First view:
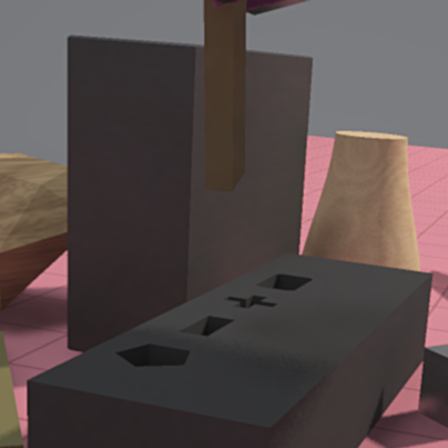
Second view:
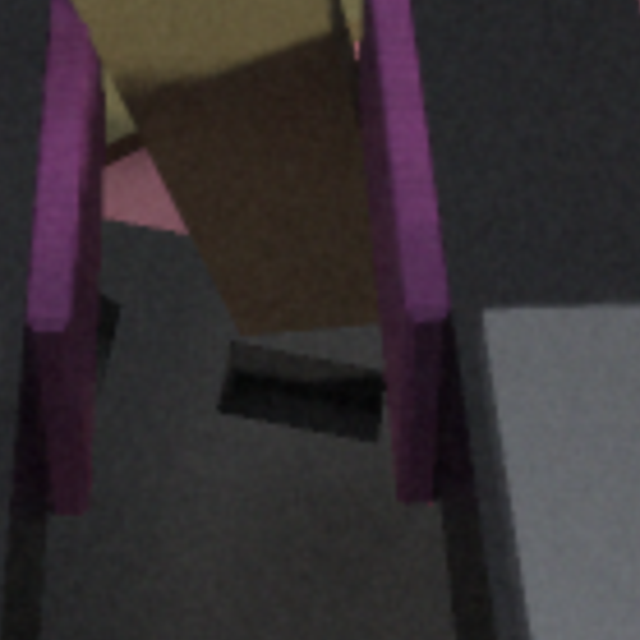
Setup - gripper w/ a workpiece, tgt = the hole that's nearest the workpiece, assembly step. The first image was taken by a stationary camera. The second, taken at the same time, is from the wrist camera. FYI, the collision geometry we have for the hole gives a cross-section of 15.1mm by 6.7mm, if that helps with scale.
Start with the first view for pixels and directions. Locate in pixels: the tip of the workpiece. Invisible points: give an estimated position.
[225, 181]
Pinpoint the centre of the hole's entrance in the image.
[208, 325]
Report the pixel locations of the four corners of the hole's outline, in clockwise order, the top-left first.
[179, 331], [208, 315], [235, 319], [207, 336]
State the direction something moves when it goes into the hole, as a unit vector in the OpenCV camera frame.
[-0.07, 0.96, 0.27]
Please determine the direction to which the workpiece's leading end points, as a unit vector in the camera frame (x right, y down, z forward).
[-0.04, 0.91, 0.42]
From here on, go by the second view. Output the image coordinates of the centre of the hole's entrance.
[302, 391]
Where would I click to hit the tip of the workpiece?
[326, 293]
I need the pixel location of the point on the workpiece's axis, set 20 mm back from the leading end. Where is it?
[288, 194]
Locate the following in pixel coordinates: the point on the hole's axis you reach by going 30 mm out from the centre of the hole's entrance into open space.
[308, 275]
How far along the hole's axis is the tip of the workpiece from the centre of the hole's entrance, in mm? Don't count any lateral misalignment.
31.8 mm
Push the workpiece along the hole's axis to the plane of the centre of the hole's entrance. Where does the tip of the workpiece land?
[318, 415]
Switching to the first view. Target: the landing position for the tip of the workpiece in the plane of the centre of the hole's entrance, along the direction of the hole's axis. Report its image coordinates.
[219, 324]
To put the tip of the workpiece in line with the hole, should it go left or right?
left
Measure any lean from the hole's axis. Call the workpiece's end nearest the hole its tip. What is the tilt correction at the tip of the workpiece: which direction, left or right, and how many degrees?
Left, 3°
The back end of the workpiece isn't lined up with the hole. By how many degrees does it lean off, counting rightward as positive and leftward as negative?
-3°
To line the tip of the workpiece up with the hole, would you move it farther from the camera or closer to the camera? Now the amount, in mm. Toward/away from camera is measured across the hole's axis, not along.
0.9 mm closer
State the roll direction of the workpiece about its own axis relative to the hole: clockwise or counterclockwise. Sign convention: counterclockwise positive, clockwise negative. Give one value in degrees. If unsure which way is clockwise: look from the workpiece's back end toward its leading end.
13
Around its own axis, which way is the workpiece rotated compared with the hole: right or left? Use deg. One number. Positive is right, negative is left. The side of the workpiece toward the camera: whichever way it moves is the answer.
13
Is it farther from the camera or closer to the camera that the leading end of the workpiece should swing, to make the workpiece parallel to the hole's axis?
closer
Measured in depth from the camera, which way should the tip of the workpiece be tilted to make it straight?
Toward the camera
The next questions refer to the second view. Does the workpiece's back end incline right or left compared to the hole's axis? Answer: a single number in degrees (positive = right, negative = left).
-9
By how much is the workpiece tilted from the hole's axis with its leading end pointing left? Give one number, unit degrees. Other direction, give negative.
-9
